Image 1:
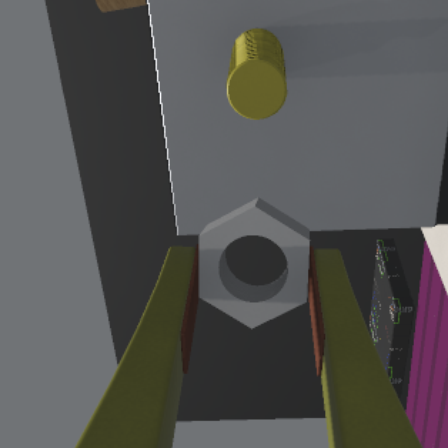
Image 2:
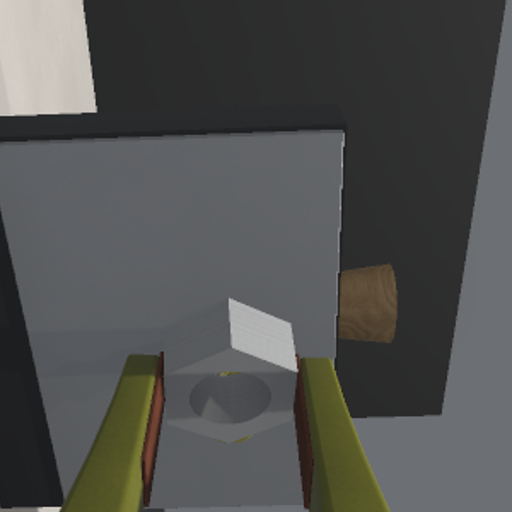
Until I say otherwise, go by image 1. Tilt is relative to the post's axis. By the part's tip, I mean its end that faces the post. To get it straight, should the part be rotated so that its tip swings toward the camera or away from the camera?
Toward the camera
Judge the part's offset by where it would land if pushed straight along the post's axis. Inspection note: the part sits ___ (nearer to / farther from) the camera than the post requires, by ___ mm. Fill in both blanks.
Farther from, 34.9 mm
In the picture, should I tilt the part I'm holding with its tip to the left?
Yes
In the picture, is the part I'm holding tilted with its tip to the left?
No
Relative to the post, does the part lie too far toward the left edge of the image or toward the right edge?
It lies too far toward the right edge.
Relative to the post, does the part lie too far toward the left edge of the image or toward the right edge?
It lies too far toward the right edge.
